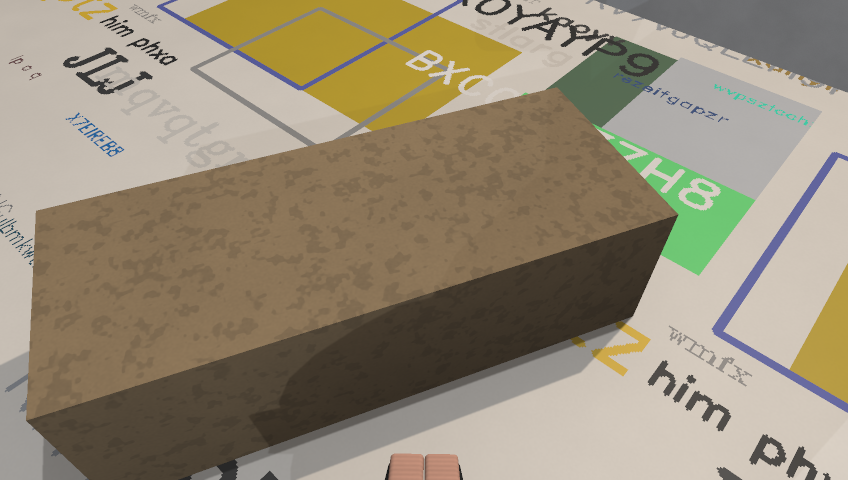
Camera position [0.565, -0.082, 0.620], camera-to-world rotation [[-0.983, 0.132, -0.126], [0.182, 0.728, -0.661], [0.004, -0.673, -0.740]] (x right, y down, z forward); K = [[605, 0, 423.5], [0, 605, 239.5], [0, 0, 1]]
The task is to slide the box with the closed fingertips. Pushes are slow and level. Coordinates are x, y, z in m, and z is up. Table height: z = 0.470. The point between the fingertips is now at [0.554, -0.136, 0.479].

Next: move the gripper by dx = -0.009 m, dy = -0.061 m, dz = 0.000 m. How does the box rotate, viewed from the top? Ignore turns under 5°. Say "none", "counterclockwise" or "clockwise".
counterclockwise

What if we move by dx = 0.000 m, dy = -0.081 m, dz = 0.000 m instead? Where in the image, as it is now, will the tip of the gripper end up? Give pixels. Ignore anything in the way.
[378, 223]

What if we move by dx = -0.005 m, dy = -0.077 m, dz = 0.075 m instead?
[385, 5]

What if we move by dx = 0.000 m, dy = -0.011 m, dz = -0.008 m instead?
[416, 442]
